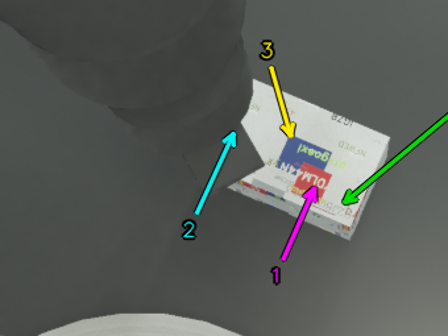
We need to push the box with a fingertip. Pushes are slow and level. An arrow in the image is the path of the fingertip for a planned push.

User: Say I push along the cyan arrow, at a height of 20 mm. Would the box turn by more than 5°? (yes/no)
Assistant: yes
